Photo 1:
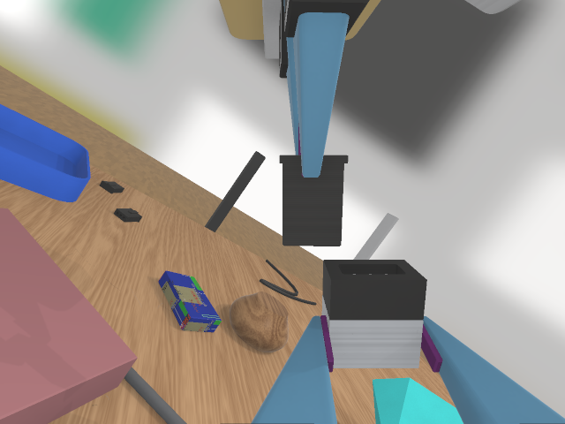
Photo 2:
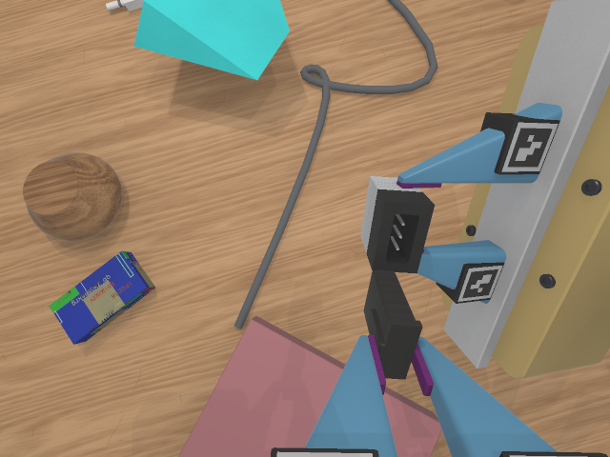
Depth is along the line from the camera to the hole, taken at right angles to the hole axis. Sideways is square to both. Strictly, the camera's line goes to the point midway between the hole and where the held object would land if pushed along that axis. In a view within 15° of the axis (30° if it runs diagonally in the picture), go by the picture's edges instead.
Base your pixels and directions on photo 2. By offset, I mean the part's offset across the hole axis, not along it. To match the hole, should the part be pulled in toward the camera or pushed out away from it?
Pulled in

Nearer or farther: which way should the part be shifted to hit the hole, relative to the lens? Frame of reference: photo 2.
Nearer

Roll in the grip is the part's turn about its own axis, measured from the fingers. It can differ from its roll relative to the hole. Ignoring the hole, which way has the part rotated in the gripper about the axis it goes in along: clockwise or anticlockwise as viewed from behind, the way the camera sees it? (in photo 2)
clockwise

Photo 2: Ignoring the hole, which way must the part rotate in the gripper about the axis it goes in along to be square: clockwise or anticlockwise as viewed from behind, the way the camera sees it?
anticlockwise

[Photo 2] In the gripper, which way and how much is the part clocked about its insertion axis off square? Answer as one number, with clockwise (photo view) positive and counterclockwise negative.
4°

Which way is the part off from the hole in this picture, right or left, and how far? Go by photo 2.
Left, 12.2 mm

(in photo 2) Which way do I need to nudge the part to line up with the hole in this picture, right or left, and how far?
Right, 12.2 mm

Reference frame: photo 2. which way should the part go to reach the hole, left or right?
right
